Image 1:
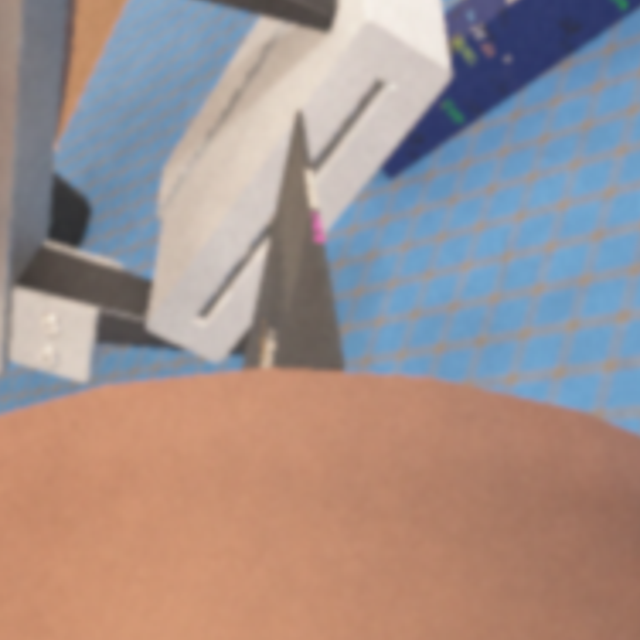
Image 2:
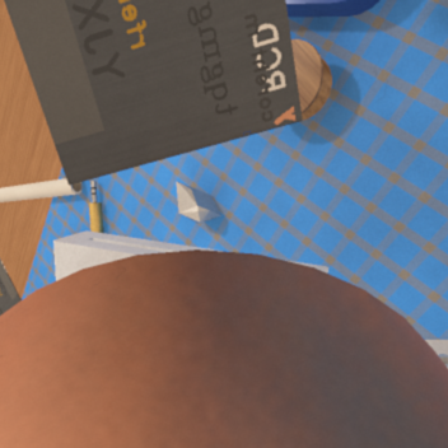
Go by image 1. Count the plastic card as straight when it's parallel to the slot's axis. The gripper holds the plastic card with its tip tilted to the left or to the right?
The tip is tilted to the left.

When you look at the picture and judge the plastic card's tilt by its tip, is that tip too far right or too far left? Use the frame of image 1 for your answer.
The tip is too far left.

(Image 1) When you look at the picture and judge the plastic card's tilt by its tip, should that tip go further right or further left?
The tip should go further right.

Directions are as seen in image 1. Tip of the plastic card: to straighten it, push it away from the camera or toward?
Toward

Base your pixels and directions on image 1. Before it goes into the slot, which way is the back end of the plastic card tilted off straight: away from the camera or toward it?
The back end is tilted 18° toward the camera.

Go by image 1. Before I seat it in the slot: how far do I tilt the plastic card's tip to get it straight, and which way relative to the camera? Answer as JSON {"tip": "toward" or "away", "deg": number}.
{"tip": "toward", "deg": 18}

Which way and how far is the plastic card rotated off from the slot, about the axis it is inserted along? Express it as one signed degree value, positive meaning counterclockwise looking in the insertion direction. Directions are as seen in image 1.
+21°

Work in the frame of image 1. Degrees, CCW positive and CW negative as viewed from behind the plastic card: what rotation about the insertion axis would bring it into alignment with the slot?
-21°

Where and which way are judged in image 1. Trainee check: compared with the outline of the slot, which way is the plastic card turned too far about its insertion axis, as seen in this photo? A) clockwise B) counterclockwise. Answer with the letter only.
B

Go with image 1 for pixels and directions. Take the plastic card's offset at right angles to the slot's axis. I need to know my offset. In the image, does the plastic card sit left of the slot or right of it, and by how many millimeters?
Left of it, 2.9 mm

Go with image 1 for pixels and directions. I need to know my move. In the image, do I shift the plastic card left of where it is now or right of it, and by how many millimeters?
Right of it, 2.9 mm

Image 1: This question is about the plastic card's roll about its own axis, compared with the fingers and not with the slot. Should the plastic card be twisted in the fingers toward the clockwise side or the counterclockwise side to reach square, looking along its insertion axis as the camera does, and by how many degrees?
the counterclockwise side, 13 degrees

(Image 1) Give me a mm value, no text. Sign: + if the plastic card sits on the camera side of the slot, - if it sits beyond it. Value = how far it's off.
2.3
